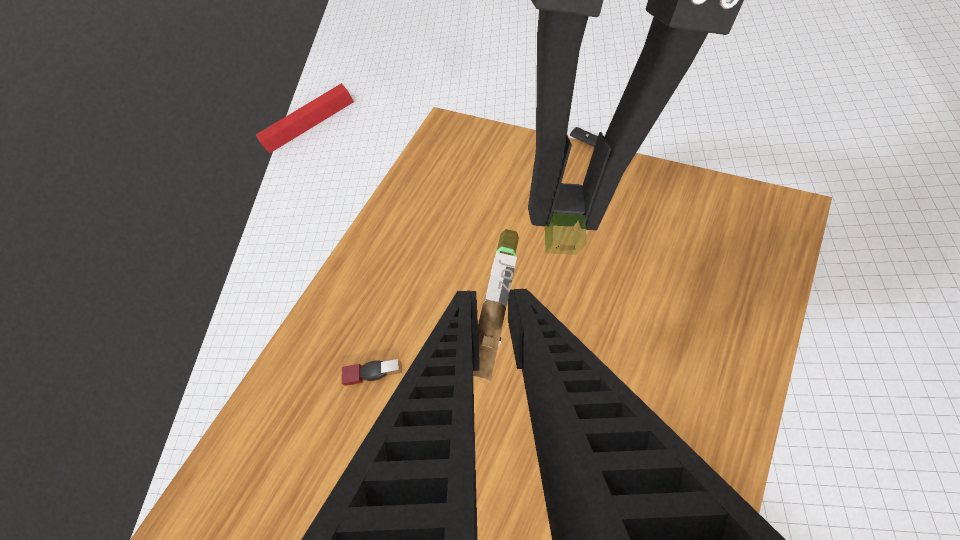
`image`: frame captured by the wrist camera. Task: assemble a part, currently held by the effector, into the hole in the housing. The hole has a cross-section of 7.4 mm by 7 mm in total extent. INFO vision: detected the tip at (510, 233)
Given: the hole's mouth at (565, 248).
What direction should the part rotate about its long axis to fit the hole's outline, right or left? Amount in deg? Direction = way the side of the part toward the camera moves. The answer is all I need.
right, 1°
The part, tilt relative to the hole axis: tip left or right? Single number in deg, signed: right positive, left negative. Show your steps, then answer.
Tip at (510, 233)
30 mm back along its center line: (491, 319)
If it were straight, that would be at (511, 323)
The difference has a component of 18.5 px left
At about 3.24 px/mm, that's 18.5 / 3.24 = 5.7 mm
Its back end leans asin(5.7 / 30) = 11° that way, so its tip points right
=> 11
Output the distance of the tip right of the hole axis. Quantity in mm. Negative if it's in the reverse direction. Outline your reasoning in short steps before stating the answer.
Tip at (510, 233), hole at (565, 248)
Gap along the axis ≈ 1.2 mm
Pushed straight in, it lands at (510, 230)
Its miss has a component of 54.5 px left
Scale that way ≈ 2.89 px/mm
Offset = 54.5 / 2.89 = 18.9 mm
=> -18.9
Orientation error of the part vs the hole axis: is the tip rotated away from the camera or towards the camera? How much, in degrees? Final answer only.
away, 7°
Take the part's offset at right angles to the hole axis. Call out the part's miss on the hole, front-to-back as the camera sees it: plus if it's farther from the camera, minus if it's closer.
-20.0 mm
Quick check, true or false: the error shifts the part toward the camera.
True
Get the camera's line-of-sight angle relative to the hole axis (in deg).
71°
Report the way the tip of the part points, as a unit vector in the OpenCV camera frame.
[0.22, -0.90, 0.37]
